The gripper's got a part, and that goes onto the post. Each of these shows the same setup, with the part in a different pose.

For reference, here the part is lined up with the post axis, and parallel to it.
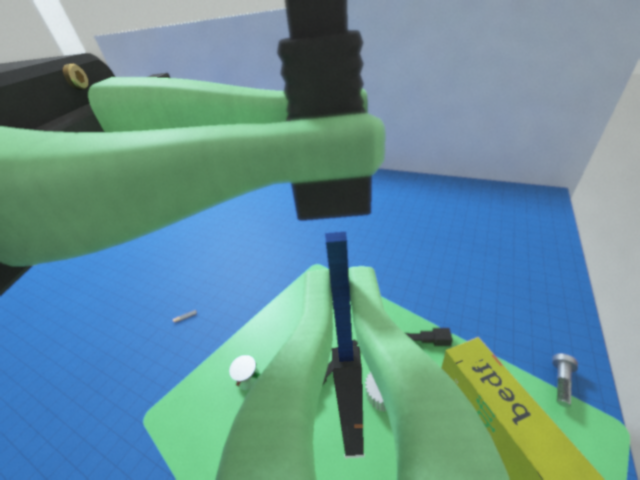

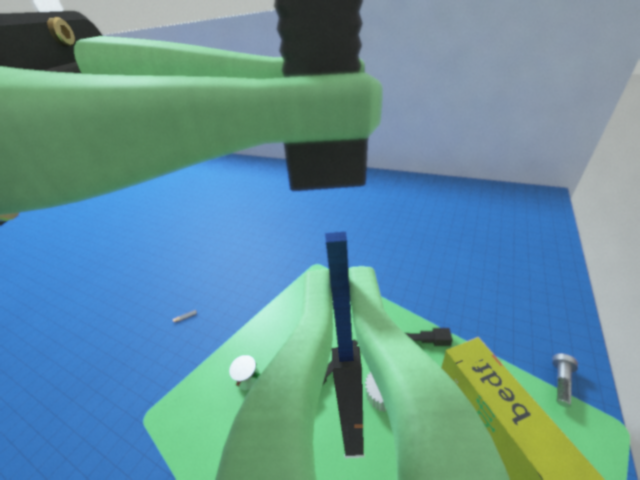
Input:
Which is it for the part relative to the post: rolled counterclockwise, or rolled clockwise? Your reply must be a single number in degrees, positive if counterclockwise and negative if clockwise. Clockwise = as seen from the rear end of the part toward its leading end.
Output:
+3
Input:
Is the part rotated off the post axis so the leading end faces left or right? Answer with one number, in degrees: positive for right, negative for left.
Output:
-3
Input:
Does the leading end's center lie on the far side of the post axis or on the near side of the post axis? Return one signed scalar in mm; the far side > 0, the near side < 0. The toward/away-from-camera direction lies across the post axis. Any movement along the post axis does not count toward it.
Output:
+2.4
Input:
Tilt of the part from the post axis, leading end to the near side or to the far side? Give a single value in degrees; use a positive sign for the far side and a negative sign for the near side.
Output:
0
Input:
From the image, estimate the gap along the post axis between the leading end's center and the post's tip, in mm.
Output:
15.6

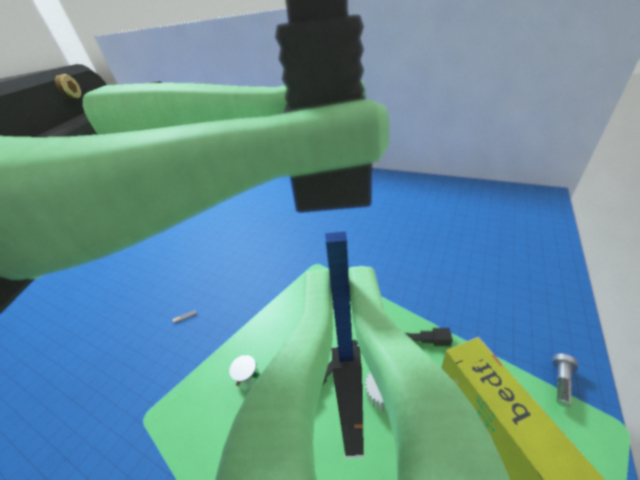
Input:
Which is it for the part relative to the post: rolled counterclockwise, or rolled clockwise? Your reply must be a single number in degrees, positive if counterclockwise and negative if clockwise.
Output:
0
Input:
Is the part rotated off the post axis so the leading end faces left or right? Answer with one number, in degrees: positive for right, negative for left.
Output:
0
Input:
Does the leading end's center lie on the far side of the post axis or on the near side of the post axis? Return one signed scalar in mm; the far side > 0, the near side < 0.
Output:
0.0
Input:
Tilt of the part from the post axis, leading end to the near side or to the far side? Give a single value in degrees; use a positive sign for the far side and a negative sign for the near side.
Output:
0
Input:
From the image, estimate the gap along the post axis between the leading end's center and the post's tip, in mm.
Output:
12.1

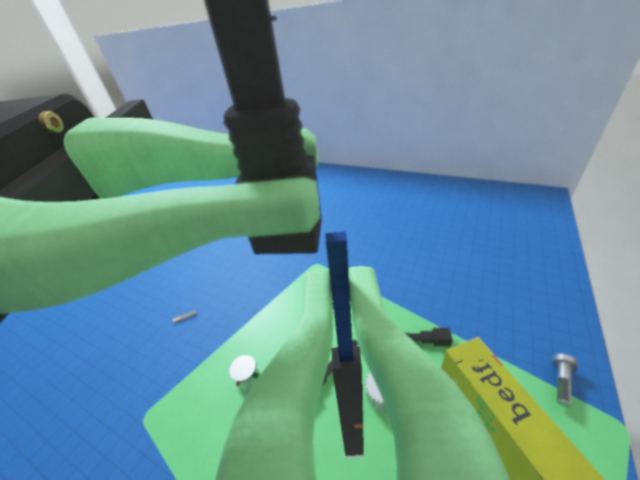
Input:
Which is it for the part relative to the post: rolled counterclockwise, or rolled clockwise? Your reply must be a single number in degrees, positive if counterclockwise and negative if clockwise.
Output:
-5
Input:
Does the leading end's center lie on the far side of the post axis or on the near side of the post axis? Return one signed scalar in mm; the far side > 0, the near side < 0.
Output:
+2.1
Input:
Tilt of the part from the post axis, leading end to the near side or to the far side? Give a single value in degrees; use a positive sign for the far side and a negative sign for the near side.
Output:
+3
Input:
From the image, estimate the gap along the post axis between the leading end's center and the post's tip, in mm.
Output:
0.8

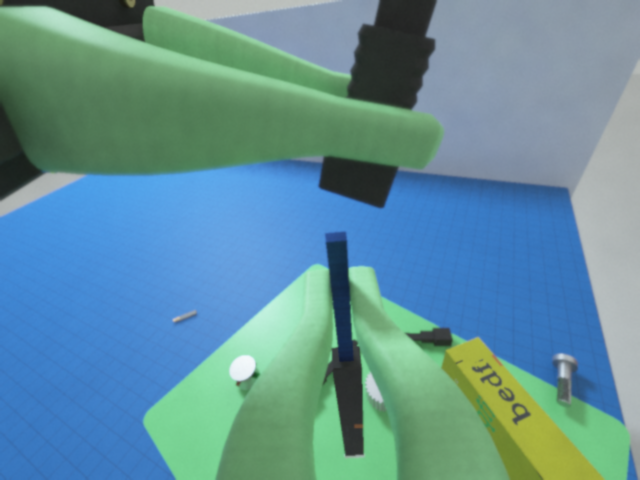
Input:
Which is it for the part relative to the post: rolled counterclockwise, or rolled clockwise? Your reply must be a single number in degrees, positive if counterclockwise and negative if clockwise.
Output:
-21
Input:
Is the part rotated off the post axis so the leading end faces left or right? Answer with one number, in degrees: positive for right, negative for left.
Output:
-15
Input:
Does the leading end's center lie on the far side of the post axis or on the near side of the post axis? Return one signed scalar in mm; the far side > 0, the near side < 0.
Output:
+6.1
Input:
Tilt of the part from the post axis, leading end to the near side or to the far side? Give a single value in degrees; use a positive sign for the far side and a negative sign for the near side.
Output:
-2
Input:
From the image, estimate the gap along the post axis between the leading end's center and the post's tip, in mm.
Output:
10.0

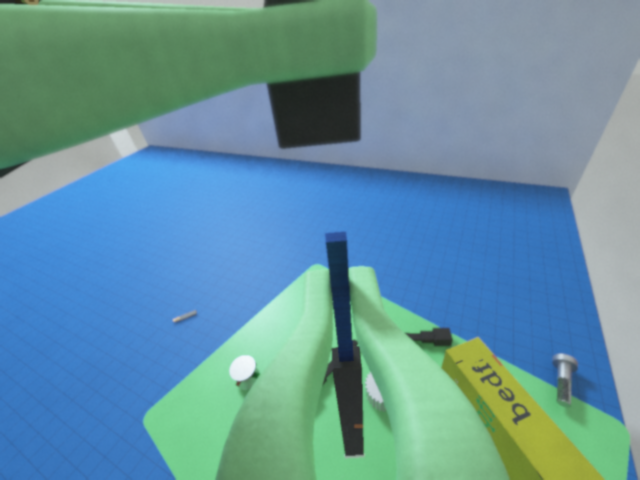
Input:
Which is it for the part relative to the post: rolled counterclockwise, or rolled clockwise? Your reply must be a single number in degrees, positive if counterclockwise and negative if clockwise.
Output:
-1
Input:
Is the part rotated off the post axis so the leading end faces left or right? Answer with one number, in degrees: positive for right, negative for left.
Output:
0
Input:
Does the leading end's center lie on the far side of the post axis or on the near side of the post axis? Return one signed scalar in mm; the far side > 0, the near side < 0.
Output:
+3.6
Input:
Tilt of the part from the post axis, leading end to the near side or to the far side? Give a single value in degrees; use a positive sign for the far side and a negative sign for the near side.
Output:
0
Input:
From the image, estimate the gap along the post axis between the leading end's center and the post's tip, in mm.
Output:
24.4

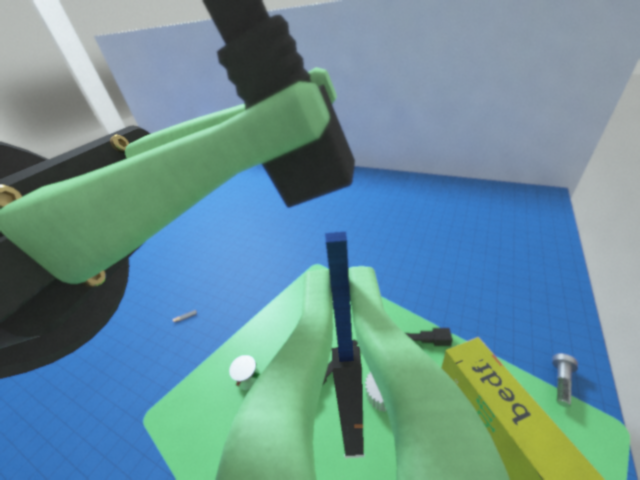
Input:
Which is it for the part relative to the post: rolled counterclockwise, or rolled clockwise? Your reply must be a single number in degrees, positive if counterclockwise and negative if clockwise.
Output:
-8
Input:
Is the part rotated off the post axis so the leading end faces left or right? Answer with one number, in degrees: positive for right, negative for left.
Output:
+19
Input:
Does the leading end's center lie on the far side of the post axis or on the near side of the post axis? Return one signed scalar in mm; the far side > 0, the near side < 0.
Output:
+3.1
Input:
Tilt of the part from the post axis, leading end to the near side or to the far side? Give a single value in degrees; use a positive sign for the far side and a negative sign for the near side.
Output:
-7
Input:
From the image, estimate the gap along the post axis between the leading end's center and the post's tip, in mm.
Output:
13.0

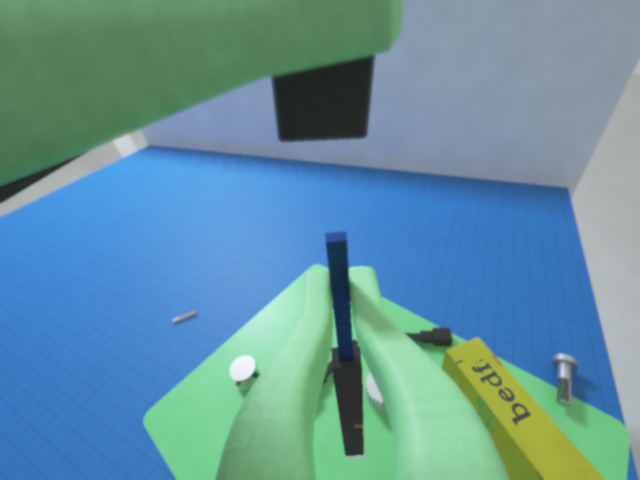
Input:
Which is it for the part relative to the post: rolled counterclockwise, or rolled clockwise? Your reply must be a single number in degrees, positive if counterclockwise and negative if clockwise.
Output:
+3
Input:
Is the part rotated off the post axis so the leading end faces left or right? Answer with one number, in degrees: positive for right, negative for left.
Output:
-5
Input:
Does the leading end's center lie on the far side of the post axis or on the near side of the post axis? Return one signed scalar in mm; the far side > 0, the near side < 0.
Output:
+0.4
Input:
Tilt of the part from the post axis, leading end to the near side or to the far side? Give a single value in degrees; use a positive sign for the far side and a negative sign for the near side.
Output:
+4
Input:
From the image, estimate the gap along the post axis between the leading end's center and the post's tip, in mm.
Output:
26.9
